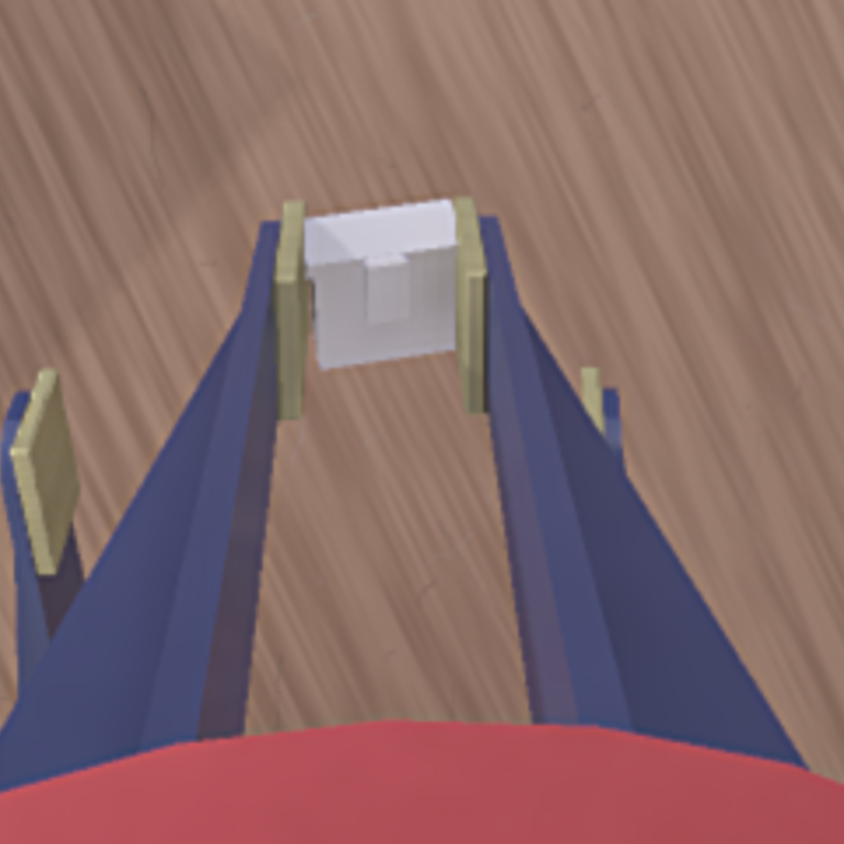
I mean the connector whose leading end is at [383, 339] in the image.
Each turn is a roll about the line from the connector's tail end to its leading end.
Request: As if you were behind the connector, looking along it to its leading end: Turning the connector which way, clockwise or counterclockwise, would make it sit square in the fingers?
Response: clockwise

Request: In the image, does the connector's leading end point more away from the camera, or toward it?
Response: away

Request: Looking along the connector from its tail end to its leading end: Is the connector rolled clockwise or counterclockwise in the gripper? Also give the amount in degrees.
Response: 9 degrees counterclockwise

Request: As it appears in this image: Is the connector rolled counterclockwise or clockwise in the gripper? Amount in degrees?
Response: 9 degrees counterclockwise
